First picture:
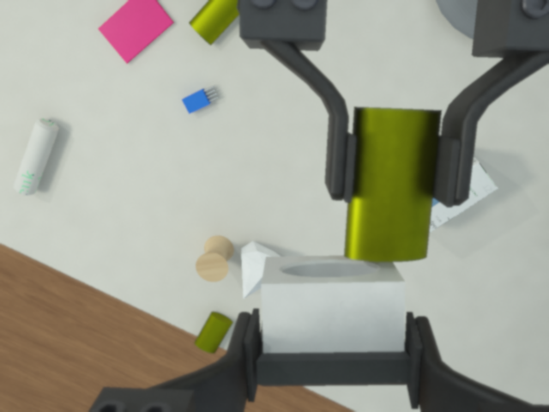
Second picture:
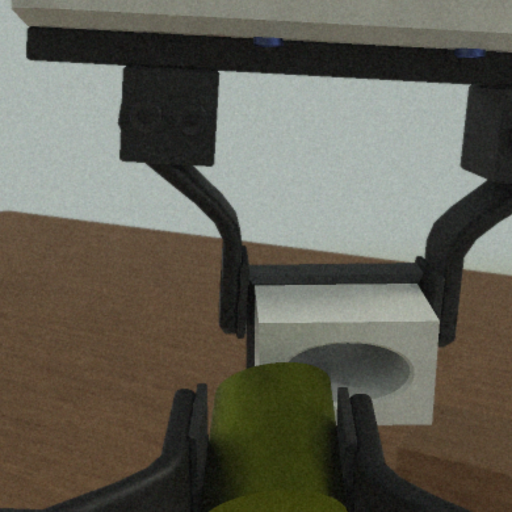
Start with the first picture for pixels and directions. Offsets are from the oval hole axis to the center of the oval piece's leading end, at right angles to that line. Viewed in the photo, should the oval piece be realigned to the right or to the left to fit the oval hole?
Left

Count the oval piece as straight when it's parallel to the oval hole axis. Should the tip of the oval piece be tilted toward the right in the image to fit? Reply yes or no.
yes

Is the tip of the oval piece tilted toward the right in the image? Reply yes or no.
no

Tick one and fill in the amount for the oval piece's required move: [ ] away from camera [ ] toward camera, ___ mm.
Toward camera, 2.9 mm

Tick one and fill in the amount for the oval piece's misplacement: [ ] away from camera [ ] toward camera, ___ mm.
Away from camera, 2.9 mm
